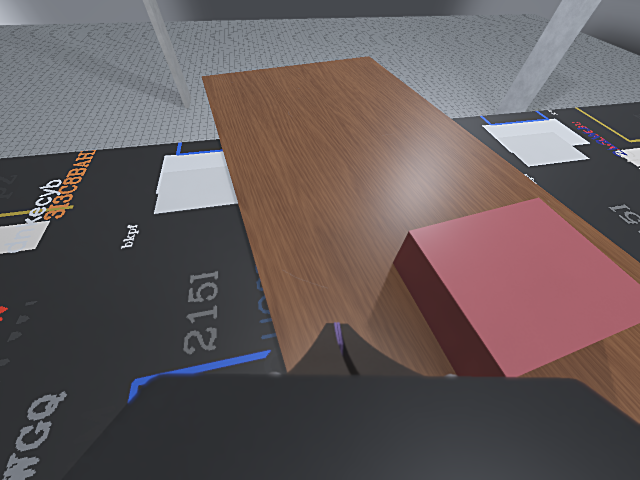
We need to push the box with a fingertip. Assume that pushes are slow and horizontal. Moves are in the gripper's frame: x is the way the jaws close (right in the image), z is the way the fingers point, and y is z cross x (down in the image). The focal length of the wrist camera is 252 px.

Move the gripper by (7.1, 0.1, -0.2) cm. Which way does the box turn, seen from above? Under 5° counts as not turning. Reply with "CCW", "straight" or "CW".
CCW

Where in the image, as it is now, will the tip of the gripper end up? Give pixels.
(507, 337)

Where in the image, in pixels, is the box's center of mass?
(506, 282)

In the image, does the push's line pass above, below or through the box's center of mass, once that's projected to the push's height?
Below it
